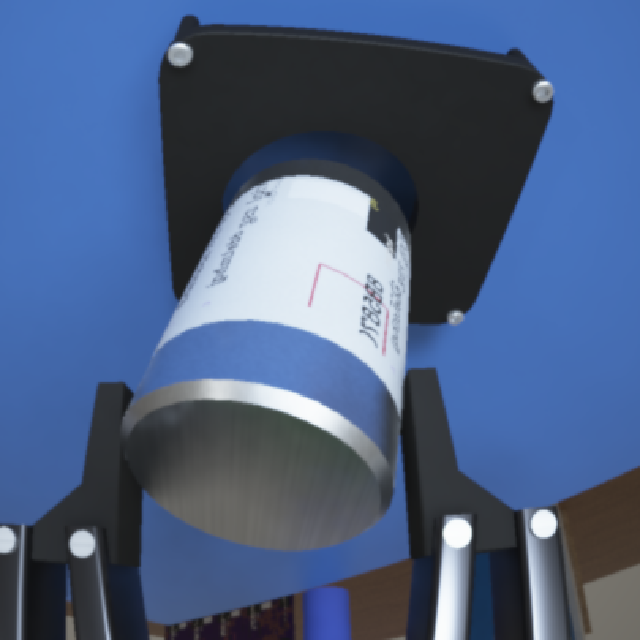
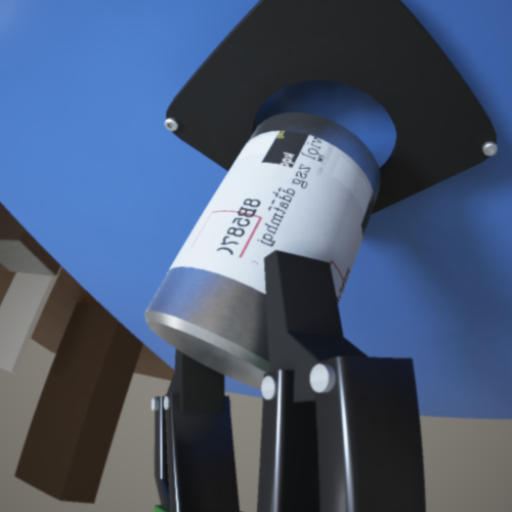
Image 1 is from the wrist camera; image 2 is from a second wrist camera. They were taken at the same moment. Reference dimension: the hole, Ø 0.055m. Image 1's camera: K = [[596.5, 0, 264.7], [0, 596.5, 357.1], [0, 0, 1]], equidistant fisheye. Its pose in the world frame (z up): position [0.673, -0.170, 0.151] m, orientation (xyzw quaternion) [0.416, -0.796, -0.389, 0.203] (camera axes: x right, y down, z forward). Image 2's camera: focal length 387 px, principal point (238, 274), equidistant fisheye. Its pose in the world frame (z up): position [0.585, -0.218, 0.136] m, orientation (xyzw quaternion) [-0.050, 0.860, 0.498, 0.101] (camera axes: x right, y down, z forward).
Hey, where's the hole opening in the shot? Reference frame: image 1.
(320, 216)
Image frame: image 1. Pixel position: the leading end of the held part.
(317, 239)
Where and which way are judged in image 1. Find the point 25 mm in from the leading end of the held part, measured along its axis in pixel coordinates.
(301, 298)
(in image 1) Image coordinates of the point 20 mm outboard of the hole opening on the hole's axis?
(326, 265)
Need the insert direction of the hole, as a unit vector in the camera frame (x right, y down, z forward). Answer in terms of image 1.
[0.00, -0.79, 0.62]
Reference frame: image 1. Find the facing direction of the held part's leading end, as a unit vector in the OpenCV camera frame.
[0.21, -0.69, 0.69]
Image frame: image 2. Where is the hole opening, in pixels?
(324, 142)
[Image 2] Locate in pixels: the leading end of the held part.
(315, 163)
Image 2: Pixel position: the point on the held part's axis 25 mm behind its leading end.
(290, 216)
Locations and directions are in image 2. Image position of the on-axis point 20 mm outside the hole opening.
(319, 179)
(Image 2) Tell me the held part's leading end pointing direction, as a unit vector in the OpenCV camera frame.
[0.43, -0.83, 0.35]
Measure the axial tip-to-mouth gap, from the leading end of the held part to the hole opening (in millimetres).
11.5
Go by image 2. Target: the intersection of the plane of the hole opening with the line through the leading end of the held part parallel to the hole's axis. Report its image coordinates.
(318, 143)
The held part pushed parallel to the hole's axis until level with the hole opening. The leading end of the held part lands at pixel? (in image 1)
(314, 212)
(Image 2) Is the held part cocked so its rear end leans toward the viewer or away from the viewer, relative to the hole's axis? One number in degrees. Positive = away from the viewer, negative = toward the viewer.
6
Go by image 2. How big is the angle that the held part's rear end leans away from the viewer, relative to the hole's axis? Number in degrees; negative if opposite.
6
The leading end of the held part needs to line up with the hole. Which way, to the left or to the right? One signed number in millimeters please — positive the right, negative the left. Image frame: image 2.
2.1
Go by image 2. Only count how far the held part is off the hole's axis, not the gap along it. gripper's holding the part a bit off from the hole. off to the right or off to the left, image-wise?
to the left
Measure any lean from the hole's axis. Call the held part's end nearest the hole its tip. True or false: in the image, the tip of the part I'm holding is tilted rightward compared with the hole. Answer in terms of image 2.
True
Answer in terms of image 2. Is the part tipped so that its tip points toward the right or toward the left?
Its tip points toward the right.
